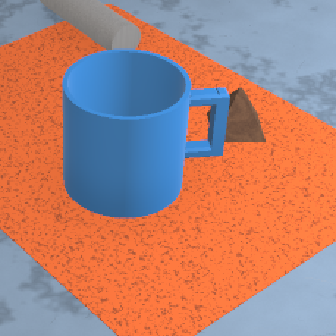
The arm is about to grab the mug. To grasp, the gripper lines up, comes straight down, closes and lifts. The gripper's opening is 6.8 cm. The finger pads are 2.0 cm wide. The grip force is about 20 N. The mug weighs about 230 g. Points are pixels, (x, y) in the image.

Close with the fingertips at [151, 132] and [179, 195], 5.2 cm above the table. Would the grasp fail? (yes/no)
no
